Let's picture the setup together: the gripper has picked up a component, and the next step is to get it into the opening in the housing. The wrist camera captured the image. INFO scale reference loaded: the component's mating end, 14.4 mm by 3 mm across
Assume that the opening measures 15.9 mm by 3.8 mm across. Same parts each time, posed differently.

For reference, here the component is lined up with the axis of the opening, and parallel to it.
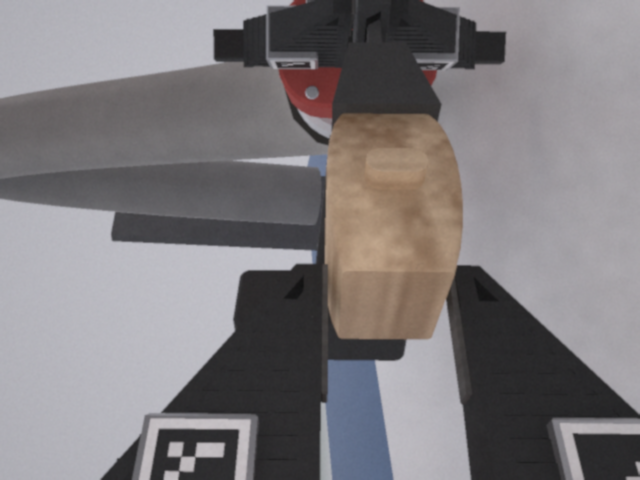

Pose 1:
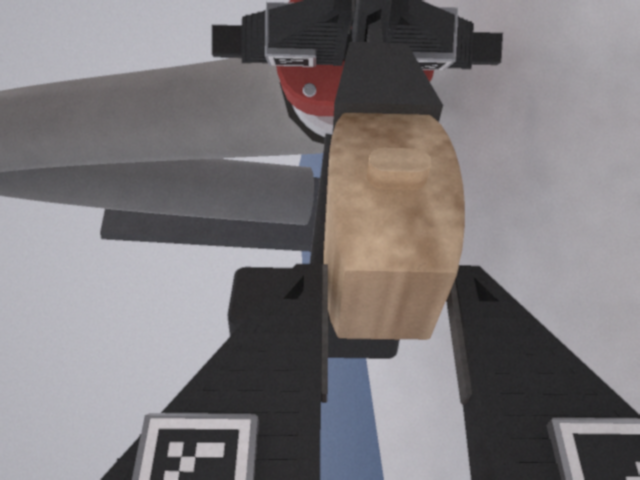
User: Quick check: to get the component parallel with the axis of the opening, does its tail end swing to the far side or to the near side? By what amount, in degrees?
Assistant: 0 degrees
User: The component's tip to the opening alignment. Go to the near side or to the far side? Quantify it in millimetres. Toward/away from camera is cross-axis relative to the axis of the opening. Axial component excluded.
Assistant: 0.1 mm to the near side
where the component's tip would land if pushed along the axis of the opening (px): [371, 35]

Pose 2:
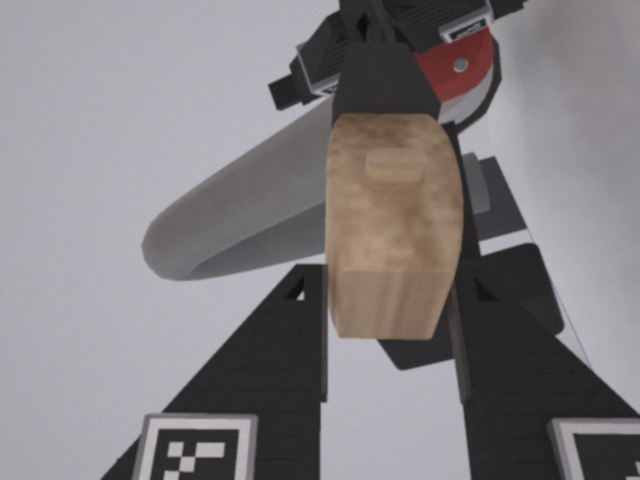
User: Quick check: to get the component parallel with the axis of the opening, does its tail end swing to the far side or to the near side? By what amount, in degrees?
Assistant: 1 degree to the near side
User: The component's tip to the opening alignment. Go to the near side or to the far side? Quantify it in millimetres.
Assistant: 0.2 mm to the far side
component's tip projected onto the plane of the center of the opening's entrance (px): [371, 38]

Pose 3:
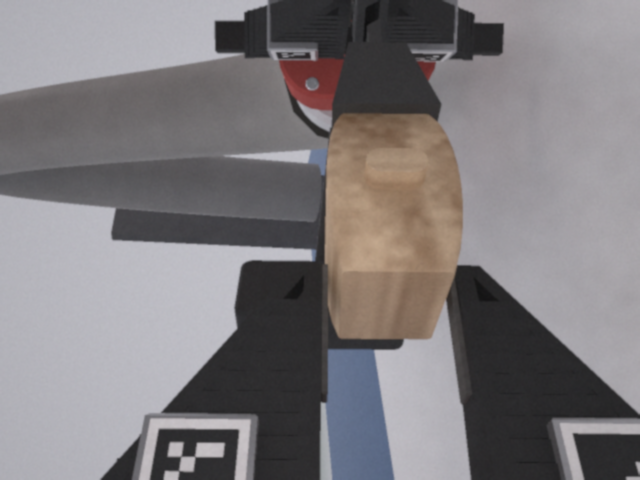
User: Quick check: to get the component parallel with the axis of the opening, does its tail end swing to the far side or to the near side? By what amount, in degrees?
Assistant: 0 degrees
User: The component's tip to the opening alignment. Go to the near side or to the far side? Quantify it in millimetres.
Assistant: 0.3 mm to the near side
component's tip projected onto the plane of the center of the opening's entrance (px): [370, 27]

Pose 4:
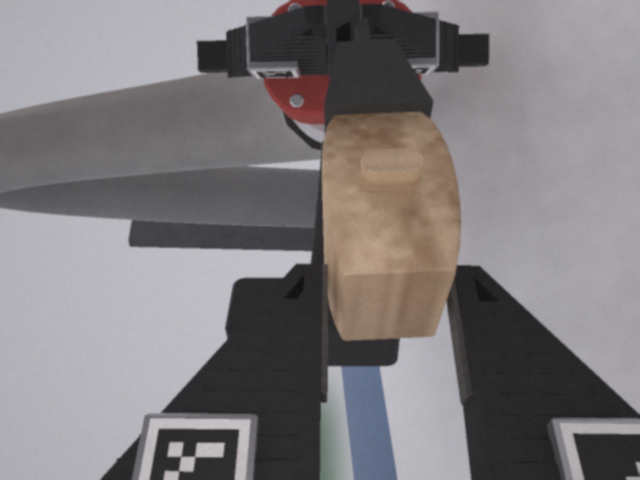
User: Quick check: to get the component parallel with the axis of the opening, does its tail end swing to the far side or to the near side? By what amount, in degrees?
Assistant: 1 degree to the near side
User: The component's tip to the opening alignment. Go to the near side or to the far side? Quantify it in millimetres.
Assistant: 2.0 mm to the far side
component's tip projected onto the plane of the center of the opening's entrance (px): [360, 39]

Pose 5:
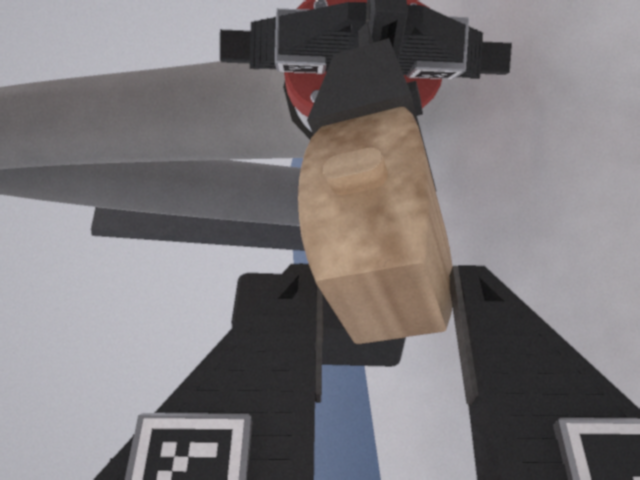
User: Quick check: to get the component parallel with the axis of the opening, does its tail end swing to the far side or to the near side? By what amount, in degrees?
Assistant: 1 degree to the far side
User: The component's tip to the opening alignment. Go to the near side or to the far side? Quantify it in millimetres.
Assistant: 1.0 mm to the far side
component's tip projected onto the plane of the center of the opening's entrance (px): [368, 45]
